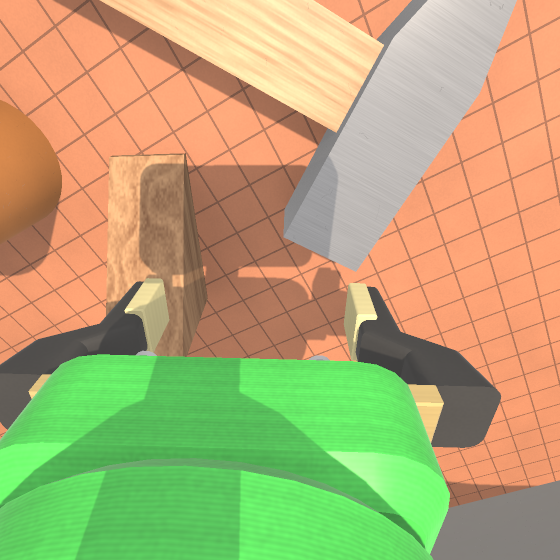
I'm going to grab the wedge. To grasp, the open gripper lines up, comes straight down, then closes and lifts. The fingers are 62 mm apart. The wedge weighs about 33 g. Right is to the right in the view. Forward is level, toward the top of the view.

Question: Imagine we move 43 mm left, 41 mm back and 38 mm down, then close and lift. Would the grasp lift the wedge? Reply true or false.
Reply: false

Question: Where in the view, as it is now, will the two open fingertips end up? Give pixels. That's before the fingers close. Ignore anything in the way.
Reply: (114, 328) and (240, 331)
